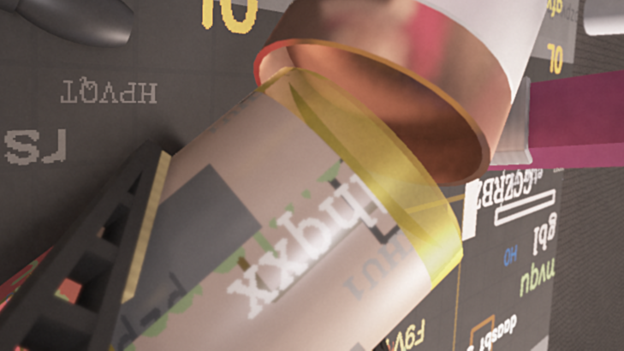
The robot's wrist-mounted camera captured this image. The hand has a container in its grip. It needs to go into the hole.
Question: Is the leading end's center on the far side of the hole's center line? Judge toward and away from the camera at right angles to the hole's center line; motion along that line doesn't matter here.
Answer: No
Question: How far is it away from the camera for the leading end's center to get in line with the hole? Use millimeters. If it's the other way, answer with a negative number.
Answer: 5
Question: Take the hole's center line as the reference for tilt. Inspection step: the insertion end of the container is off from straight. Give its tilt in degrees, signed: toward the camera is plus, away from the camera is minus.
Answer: 5°
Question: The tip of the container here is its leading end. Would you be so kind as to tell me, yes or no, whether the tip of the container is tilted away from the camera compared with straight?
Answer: No
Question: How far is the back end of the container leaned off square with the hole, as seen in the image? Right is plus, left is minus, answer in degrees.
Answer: -21°
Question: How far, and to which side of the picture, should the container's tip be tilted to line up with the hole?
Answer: 21° to the left
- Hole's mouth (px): (360,122)
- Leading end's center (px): (364,159)
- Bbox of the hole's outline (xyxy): [259, 45, 481, 183]
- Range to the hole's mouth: 11.3 cm
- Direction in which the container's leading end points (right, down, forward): [0.76, -0.63, 0.17]
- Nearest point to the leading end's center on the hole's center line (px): (342,157)
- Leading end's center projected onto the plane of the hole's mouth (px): (382,122)
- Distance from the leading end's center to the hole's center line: 7 mm
